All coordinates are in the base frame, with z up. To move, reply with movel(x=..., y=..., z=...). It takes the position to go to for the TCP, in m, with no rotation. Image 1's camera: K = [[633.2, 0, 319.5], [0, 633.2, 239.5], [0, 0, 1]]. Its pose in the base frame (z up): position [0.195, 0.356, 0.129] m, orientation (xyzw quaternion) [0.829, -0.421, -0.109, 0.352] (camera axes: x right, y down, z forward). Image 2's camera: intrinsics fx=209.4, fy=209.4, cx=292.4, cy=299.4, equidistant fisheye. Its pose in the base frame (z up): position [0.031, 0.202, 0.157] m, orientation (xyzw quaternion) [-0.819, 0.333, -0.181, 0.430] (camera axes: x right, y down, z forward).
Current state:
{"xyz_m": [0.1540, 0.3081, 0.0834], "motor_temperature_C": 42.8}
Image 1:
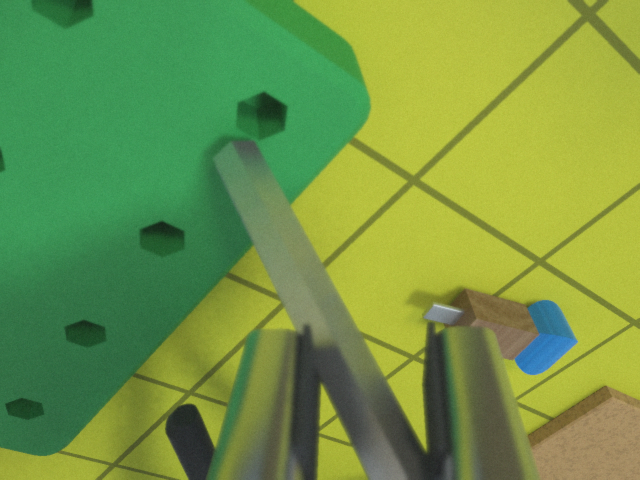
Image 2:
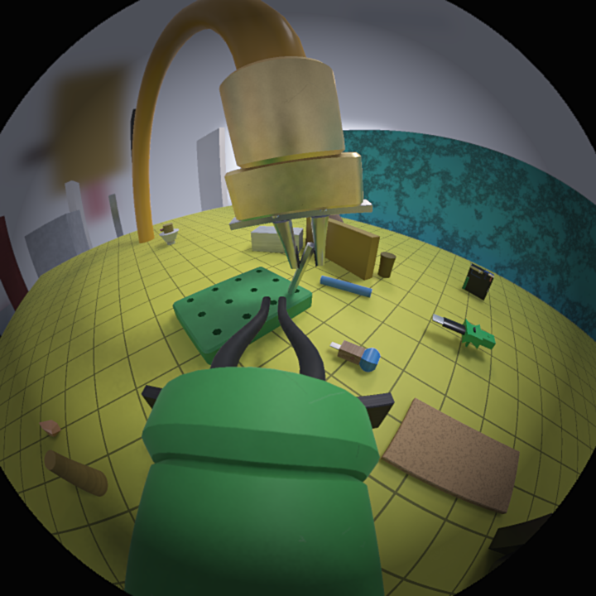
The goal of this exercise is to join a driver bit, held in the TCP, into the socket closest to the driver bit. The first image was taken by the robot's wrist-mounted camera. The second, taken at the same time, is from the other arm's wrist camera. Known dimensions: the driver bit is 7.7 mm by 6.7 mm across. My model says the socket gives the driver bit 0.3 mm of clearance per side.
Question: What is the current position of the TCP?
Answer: [0.1540, 0.3081, 0.0834]
